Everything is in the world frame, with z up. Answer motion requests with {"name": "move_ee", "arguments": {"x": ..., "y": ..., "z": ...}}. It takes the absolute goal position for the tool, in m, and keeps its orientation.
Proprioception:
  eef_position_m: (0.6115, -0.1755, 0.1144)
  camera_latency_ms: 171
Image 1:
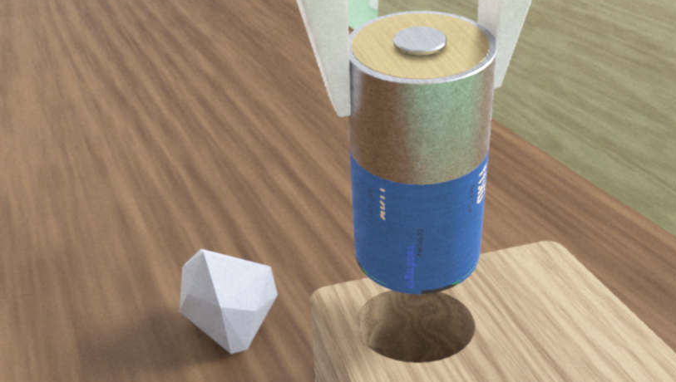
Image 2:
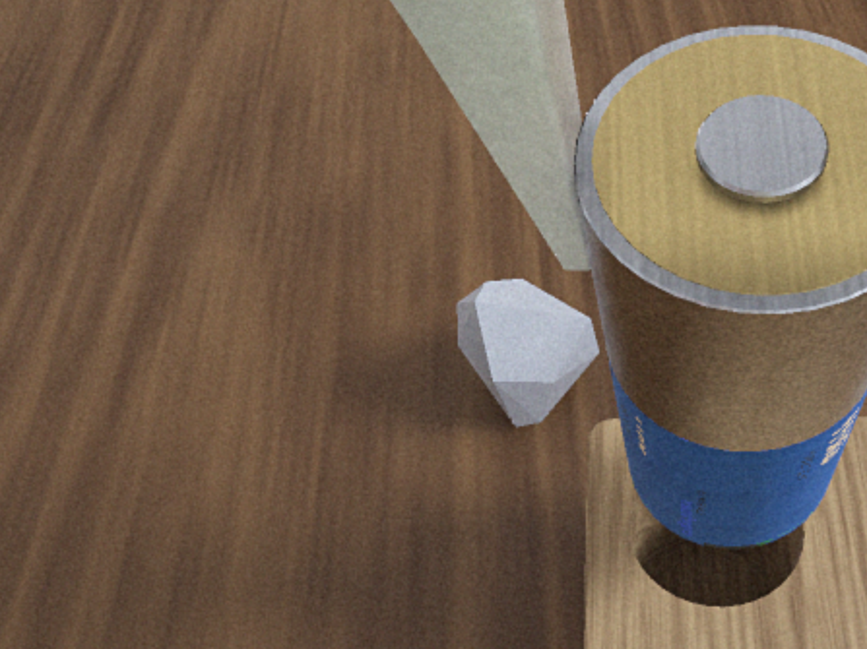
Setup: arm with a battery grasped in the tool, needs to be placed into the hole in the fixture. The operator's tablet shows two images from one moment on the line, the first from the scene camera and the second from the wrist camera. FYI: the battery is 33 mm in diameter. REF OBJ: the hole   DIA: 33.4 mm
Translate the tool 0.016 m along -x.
{"name": "move_ee", "arguments": {"x": 0.5955, "y": -0.1755, "z": 0.1144}}
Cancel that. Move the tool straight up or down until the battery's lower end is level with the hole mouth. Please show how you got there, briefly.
Now at (0.6115, -0.1755, 0.1144)
Move by (0.0000, 0.0000, -0.0243)
x: 0.6115 + 0.0000 = 0.6115
y: -0.1755 + 0.0000 = -0.1755
z: 0.1144 - 0.0243 = 0.0901
=> {"name": "move_ee", "arguments": {"x": 0.6115, "y": -0.1755, "z": 0.0901}}
